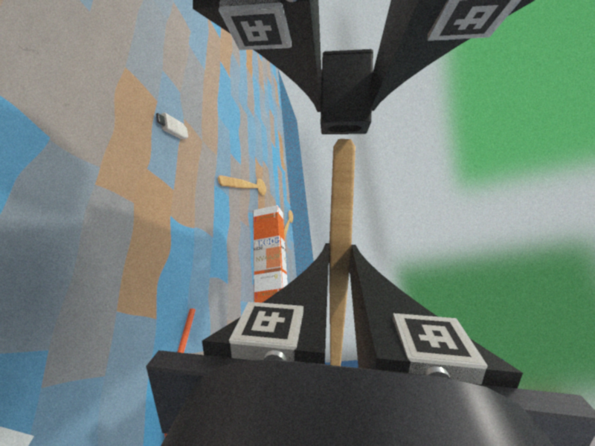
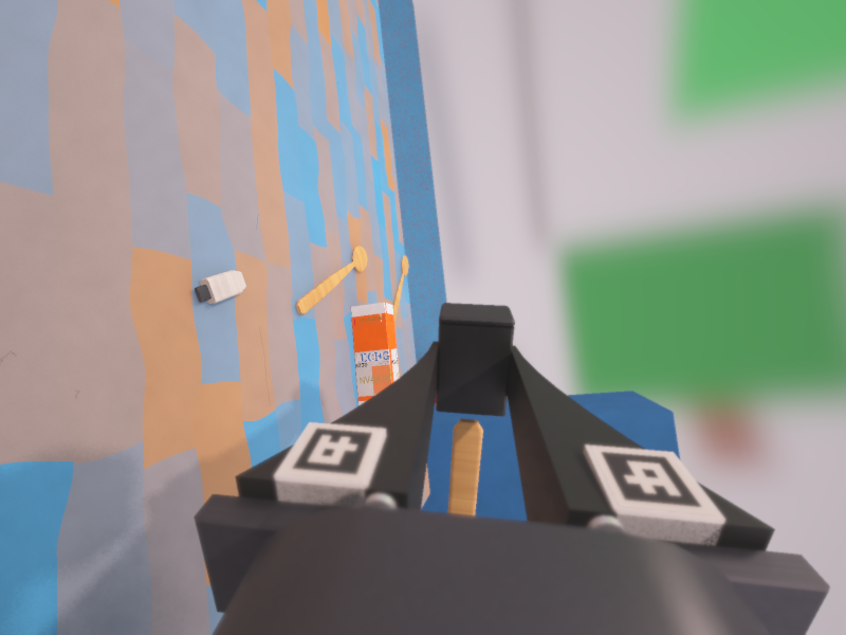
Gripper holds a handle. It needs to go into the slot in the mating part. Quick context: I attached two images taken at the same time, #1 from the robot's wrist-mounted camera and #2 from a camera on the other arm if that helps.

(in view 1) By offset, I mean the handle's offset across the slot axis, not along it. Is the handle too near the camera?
Yes

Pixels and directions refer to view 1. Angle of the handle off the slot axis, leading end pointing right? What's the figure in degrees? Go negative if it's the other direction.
+1

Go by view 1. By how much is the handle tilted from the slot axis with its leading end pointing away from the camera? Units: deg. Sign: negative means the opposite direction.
0
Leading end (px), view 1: [344, 139]
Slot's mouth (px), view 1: [344, 128]
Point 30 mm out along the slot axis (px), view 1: [343, 182]
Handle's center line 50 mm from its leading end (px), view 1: [340, 230]
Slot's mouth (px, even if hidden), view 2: [470, 401]
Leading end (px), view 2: [469, 420]
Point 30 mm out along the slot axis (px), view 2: [465, 462]
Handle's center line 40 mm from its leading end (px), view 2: [462, 498]
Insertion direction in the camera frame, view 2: [0.02, -0.95, -0.32]
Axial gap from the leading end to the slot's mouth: 7 mm
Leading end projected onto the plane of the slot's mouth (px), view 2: [470, 405]
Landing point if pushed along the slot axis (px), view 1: [344, 126]
